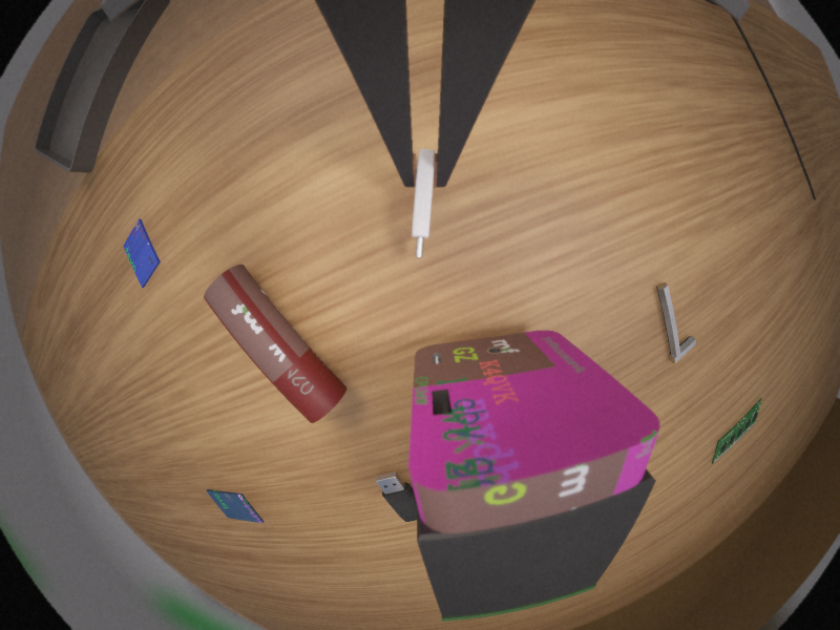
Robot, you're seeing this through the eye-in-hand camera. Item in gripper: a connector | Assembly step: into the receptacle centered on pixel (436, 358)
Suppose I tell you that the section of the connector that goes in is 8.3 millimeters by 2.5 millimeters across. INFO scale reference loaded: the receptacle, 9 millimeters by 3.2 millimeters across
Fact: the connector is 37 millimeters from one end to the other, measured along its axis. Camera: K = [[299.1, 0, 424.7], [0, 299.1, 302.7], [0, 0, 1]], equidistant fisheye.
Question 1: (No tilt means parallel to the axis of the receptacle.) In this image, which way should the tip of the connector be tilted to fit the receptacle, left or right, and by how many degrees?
Right, 11 degrees

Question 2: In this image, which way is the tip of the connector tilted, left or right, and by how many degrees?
Left, 11 degrees

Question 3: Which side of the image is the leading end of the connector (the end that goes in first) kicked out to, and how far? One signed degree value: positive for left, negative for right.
11°

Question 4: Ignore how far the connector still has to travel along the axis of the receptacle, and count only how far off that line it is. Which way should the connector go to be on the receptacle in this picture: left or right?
right

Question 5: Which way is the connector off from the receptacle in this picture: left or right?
left

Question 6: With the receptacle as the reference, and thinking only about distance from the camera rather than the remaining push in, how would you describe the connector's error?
Further from the camera than the target
